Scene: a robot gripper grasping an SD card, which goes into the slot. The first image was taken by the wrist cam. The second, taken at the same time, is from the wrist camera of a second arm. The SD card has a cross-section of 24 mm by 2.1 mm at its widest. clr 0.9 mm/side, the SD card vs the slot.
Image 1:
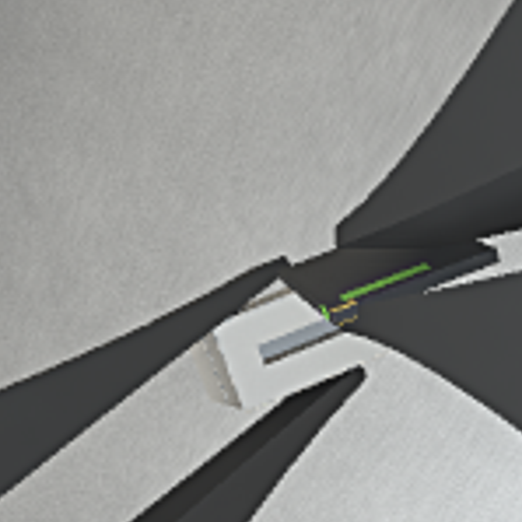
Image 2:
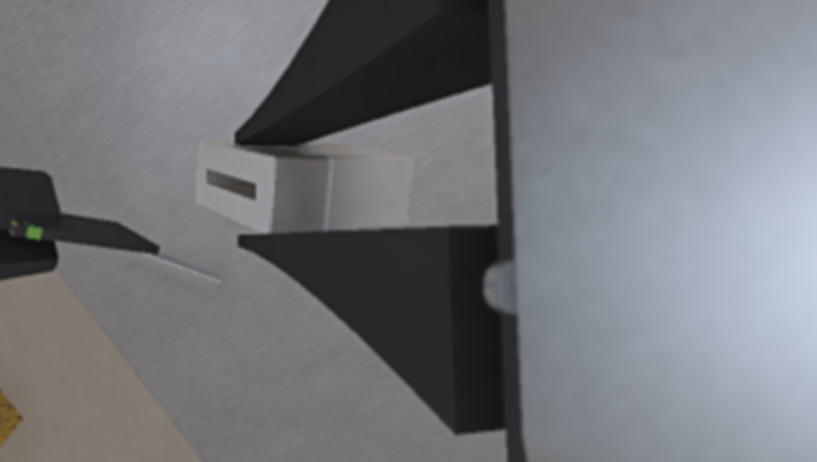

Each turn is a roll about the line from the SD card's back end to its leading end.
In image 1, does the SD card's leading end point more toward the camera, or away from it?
away
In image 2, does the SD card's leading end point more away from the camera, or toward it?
away
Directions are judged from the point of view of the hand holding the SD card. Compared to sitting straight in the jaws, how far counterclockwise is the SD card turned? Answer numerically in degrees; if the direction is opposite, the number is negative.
20.2
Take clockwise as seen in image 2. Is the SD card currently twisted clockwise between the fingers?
no
